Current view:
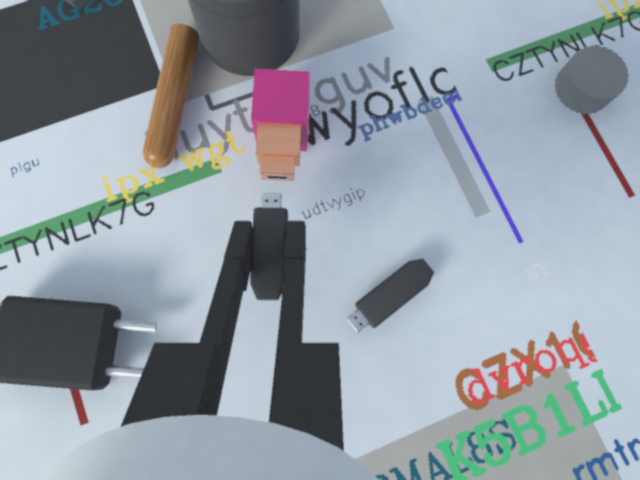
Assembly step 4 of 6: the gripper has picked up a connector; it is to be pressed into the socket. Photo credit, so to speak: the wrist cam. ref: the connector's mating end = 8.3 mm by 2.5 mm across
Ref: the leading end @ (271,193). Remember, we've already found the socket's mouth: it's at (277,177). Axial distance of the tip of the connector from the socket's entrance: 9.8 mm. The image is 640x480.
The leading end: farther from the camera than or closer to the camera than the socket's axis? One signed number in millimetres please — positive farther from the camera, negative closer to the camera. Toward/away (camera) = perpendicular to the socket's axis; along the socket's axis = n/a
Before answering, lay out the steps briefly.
Leading end at (271,193), socket at (277,177)
Gap along the axis ≈ 9.8 mm
Pushed straight in, it lands at (273,171)
Its miss has a component of 5.4 px closer to the camera
Scale that way ≈ 0.83 px/mm
Offset = 5.4 / 0.83 = 6.5 mm
So: -6.5

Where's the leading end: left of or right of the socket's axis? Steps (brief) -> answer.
Leading end at (271,193), socket at (277,177)
Gap along the axis ≈ 9.8 mm
Pushed straight in, it lands at (273,171)
Its miss has a component of 4.3 px left
Scale that way ≈ 2.37 px/mm
Offset = 4.3 / 2.37 = 1.8 mm
So: left

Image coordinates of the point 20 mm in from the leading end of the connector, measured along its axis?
(269,240)

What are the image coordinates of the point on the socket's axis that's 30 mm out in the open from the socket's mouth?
(273,245)

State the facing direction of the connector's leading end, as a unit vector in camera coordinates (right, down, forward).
[0.02, -0.97, 0.23]

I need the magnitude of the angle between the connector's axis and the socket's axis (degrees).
1
